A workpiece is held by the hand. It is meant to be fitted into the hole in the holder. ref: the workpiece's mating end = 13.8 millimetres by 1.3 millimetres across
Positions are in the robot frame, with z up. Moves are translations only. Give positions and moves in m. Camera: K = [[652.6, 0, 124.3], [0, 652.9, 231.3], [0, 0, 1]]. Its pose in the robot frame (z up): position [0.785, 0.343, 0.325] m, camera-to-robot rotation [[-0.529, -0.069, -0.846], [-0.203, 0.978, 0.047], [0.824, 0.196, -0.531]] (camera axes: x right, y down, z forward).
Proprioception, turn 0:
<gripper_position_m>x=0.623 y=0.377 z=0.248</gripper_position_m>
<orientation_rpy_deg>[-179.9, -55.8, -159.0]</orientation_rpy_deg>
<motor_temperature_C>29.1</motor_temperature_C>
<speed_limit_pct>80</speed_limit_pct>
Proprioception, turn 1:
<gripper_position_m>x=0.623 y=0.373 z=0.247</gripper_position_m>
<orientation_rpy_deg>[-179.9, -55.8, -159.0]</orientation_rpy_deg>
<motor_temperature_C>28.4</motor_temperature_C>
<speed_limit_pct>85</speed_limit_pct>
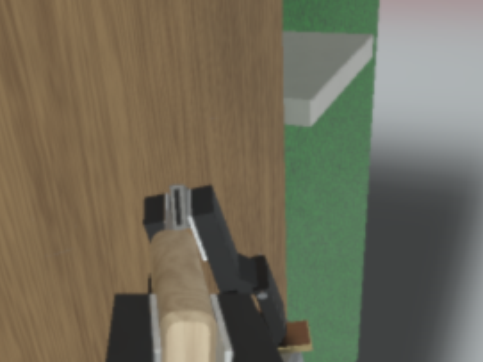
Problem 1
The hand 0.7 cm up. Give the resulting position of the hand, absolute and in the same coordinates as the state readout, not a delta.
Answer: x=0.623 y=0.373 z=0.254
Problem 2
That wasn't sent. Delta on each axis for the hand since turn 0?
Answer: x=0.000 y=-0.004 z=-0.001
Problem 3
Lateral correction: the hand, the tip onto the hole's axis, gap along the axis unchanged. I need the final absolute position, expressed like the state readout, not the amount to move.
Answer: x=0.622 y=0.367 z=0.249
